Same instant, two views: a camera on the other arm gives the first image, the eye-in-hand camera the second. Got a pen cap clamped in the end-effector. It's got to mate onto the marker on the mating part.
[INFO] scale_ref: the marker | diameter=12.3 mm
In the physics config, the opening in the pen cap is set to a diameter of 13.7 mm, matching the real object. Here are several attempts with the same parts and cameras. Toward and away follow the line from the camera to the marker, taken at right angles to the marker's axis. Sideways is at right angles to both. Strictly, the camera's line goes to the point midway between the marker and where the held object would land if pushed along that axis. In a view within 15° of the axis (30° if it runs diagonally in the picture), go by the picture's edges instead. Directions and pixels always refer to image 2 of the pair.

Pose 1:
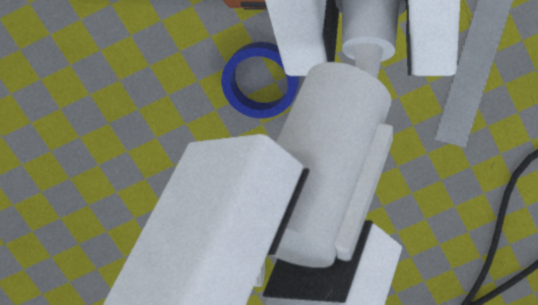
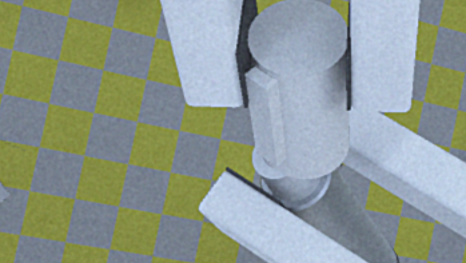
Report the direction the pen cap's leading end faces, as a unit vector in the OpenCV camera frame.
[0.01, 0.57, 0.82]

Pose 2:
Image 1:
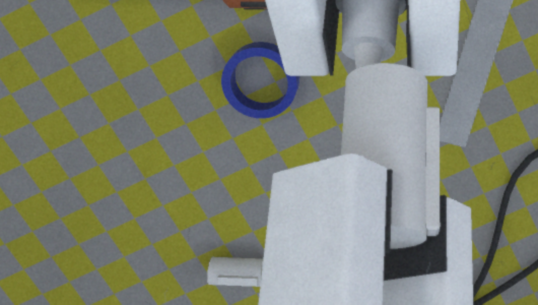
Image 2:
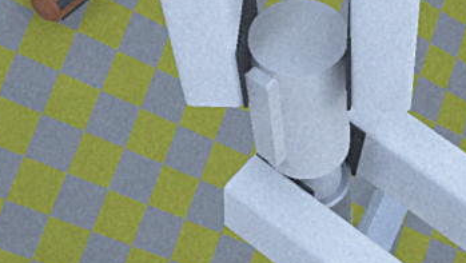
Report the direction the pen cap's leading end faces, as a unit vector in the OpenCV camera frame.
[0.01, 0.57, 0.82]

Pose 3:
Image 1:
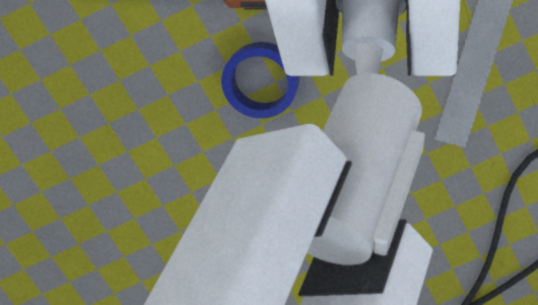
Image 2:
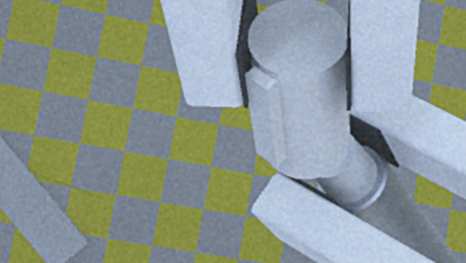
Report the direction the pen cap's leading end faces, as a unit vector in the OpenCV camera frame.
[0.01, 0.57, 0.82]

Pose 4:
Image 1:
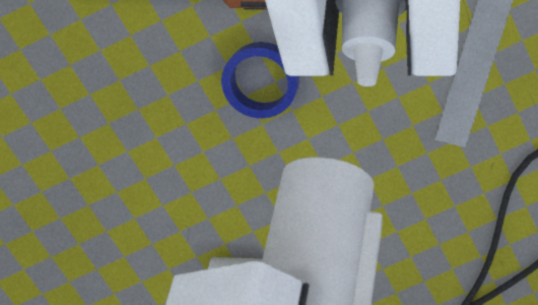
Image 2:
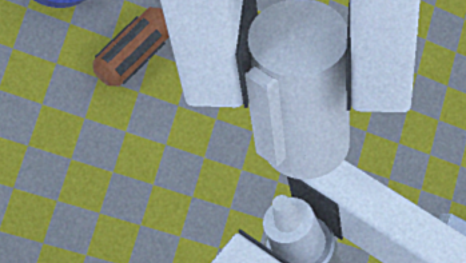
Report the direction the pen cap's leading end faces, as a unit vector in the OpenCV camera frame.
[0.01, 0.57, 0.82]

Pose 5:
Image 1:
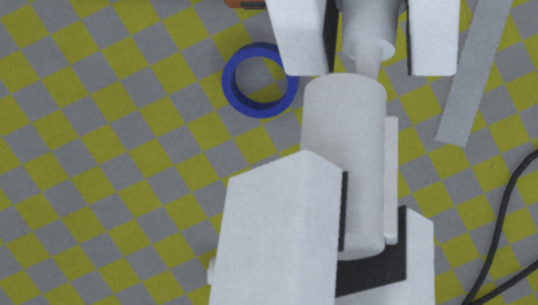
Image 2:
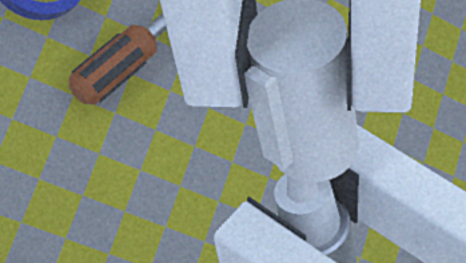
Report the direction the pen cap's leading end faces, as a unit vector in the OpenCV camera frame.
[0.07, 0.60, 0.80]
